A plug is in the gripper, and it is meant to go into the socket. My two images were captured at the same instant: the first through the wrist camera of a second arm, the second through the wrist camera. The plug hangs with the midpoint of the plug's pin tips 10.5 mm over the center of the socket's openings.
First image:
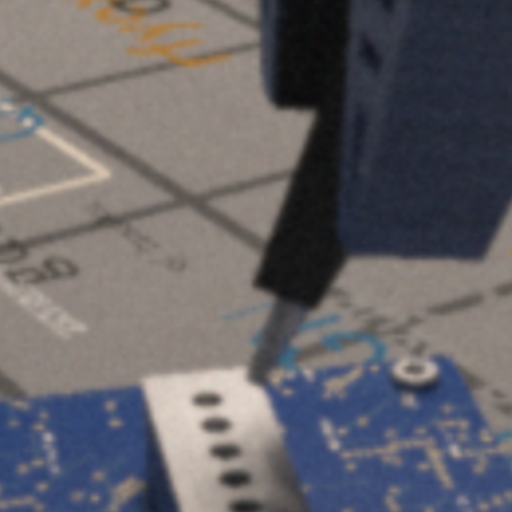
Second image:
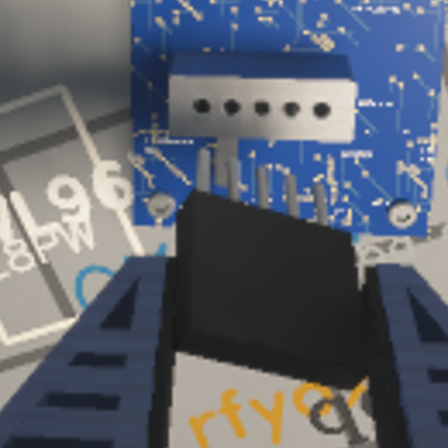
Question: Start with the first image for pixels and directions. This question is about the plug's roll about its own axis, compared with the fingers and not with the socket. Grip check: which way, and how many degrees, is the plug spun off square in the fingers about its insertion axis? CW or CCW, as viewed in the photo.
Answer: CW 24.4°
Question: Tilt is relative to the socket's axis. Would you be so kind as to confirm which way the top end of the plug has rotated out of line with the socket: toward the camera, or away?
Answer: Away
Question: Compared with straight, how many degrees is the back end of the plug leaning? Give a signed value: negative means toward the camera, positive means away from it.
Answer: +6.4°
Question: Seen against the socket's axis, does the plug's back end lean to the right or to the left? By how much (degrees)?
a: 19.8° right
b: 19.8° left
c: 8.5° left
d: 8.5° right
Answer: a
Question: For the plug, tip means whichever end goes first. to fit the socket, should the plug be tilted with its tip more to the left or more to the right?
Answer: right
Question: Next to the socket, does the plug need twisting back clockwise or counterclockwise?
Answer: counterclockwise
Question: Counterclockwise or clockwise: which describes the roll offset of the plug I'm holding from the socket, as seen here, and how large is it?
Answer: Clockwise, 23.9°.
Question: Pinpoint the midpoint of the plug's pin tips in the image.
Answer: (276, 348)
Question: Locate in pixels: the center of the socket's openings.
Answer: (225, 451)
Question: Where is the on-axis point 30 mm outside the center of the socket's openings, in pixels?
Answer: (220, 157)
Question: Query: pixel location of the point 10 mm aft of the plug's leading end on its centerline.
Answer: (313, 252)
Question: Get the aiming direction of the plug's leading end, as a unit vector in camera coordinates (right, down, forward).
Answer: [-0.35, 0.87, 0.34]
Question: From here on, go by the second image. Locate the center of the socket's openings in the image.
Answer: (261, 109)
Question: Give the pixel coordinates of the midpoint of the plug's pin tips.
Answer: (261, 169)
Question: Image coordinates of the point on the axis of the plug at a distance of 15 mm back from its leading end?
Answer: (267, 257)
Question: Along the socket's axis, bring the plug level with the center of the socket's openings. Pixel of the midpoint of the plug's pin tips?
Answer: (260, 135)
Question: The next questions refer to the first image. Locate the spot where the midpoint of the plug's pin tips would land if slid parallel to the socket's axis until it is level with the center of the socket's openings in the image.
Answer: (277, 445)
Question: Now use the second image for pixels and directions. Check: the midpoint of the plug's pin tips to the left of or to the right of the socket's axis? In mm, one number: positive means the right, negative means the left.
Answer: -0.4
